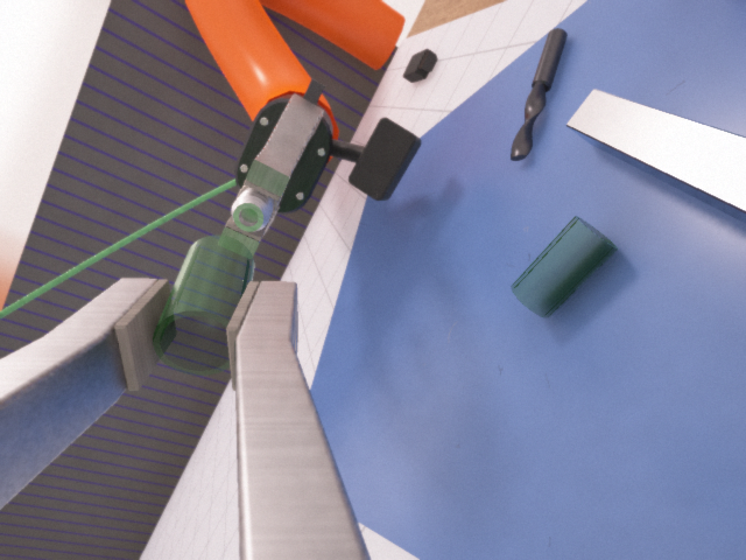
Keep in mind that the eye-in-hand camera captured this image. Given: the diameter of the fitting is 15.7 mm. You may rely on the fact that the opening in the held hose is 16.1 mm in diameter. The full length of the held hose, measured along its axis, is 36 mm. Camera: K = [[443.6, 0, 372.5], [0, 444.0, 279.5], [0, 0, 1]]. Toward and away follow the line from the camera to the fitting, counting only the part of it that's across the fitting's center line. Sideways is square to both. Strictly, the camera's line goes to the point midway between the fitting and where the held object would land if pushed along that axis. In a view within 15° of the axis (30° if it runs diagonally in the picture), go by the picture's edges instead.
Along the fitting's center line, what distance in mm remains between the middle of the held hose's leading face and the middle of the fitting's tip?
55.5 mm
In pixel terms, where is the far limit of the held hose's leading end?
[206, 287]
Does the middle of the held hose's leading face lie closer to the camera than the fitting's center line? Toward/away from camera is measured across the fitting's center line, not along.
yes
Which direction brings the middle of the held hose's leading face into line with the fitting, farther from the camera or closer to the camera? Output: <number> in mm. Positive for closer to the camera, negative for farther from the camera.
-3.5
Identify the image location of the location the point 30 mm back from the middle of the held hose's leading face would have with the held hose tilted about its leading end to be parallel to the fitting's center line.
[191, 313]
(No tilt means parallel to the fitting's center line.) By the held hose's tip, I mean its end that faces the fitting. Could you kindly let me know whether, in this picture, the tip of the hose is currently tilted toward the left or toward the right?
The tip is tilted toward the left.
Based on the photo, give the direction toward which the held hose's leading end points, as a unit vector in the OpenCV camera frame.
[-0.14, -0.54, 0.83]
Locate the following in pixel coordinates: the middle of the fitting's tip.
[248, 217]
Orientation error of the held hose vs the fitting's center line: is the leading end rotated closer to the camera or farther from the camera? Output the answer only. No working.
closer
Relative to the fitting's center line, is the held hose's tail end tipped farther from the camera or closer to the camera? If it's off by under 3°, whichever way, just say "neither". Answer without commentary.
farther
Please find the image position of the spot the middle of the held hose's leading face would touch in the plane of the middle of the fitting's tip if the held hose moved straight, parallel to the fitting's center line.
[252, 210]
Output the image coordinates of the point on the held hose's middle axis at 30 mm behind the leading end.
[203, 327]
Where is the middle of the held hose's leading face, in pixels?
[221, 263]
